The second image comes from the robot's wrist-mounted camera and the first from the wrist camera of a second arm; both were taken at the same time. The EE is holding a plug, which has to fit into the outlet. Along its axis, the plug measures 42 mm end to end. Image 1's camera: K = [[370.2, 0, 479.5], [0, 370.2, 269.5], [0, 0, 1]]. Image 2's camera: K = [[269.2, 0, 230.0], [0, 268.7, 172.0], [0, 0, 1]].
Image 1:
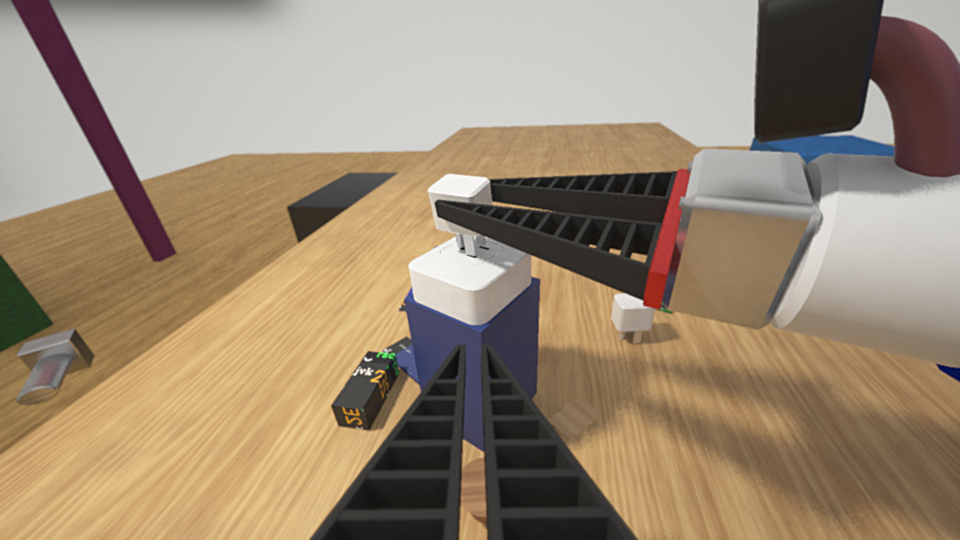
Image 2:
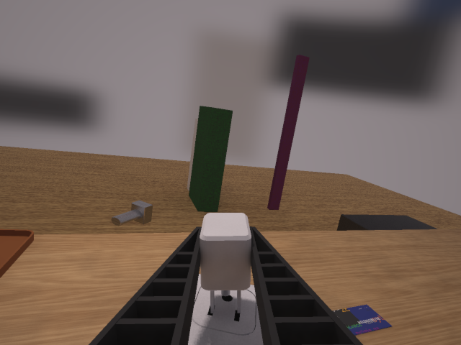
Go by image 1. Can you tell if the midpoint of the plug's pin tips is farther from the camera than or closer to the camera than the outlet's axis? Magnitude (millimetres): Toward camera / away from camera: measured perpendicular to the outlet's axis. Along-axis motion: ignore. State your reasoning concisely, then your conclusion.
Image 1: tip at (469, 248), outlet at (471, 250)
Image 2: tip at (225, 301), outlet at (225, 305)
Let g be the gap along the axis, d the offset away from image 1's camera, and s the offset to the right in image 1
s ≈ -1.2 mm
In image 1 it looks 1.3 mm out along the axis: 0.9 g + 0.44 d = 1.3
In image 2 it looks -0.4 mm across the axis (right is positive): 0.78 d + 0.63 s = -0.4
Solving: g = 1.2 mm, d = 0.5 mm
Final answer: Farther, 0.5 mm
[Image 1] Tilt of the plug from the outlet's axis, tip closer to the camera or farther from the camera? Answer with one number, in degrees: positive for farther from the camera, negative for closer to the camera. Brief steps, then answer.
If it were straight, the plug would be seen about 64° from end-on
It's seen about 57° from end-on
Its top leans 64 - 57 = 7° closer to the camera, so its tip points farther from the camera
Final answer: 7
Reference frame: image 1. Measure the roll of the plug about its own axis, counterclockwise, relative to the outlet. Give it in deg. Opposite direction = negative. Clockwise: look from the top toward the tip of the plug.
8
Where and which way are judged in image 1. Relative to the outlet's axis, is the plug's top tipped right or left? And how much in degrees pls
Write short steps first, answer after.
Tip at (469, 248)
30 mm back along its center line: (461, 203)
If it were straight, that would be at (465, 200)
The difference has a component of 4.0 px left
At about 1.76 px/mm, that's 4.0 / 1.76 = 2.3 mm
Its top leans asin(2.3 / 30) = 4° that way, so its tip points right
Final answer: Left, 4°
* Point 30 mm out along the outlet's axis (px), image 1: (468, 202)
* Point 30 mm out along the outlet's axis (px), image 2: (234, 251)
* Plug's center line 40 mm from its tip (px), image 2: (225, 227)
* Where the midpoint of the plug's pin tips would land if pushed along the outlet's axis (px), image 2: (225, 303)
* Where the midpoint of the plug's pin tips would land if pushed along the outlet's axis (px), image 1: (469, 249)
